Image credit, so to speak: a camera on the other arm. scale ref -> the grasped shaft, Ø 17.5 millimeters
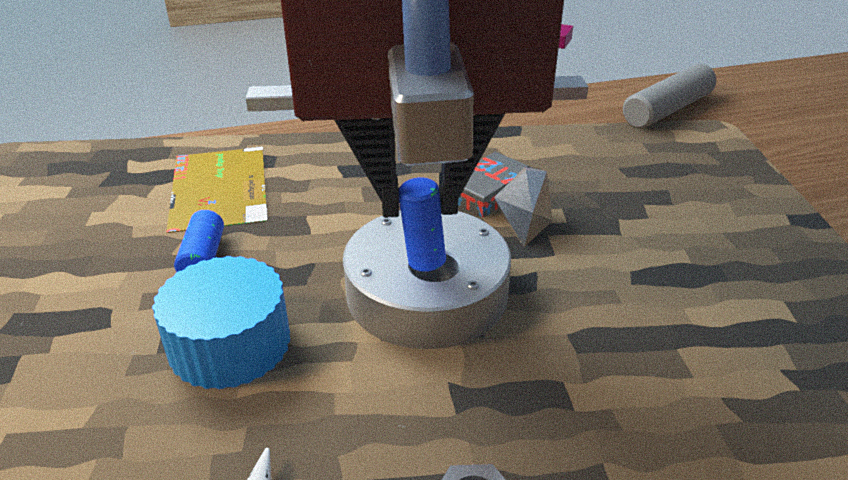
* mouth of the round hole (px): (434, 265)
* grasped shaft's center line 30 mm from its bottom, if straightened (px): (427, 206)
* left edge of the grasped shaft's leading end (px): (410, 262)

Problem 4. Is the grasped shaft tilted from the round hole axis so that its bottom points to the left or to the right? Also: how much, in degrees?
right, 6°
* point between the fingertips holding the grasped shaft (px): (419, 208)
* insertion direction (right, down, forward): [0.00, 0.81, 0.59]
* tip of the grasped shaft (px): (427, 260)
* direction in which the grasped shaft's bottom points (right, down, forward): [0.10, 0.80, 0.59]

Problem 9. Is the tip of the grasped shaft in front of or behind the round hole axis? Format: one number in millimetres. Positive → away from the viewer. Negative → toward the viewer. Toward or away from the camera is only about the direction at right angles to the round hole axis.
0.6

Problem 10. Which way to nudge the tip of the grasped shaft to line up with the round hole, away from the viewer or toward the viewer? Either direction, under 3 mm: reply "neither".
neither
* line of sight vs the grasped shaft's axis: 52°
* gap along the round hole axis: 2.0 mm
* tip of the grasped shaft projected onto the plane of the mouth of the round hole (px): (427, 264)
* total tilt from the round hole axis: 6°
